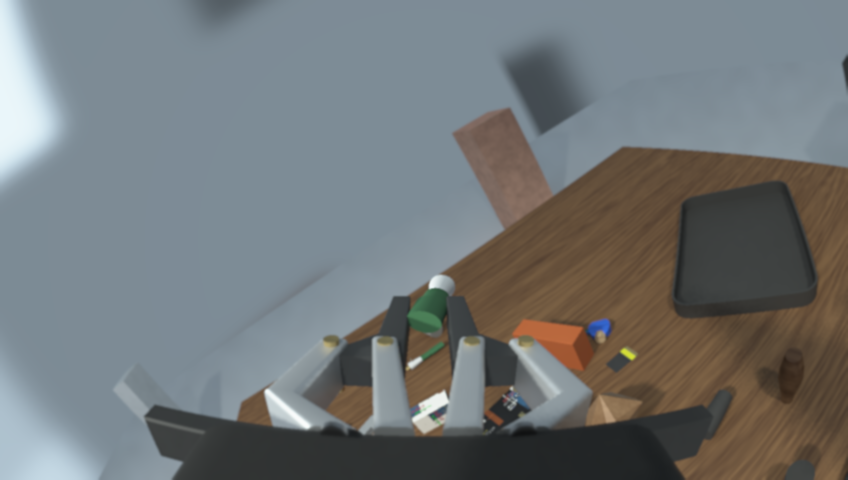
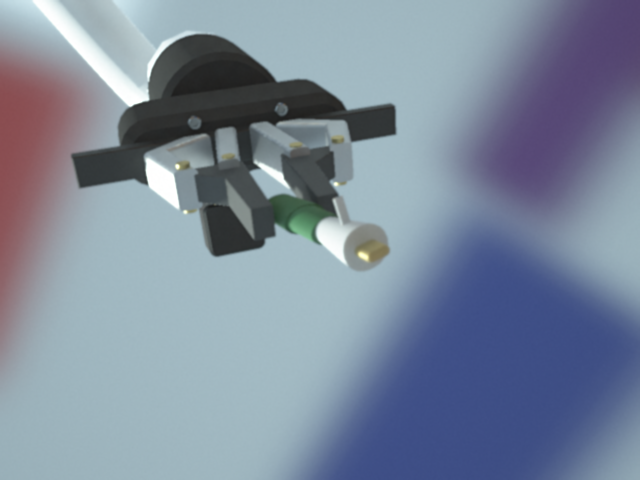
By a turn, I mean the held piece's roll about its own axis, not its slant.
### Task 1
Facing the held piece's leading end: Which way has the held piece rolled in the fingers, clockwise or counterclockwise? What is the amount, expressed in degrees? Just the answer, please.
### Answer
counterclockwise, 11 deg
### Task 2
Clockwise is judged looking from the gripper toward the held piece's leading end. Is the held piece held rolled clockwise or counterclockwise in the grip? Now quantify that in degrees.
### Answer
clockwise, 11 deg
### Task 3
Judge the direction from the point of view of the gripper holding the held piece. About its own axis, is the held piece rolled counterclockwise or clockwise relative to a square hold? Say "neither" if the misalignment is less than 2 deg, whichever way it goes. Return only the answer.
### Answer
clockwise
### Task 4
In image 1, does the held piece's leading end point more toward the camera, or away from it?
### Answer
away
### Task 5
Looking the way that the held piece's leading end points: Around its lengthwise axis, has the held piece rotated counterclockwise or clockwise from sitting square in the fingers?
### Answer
clockwise
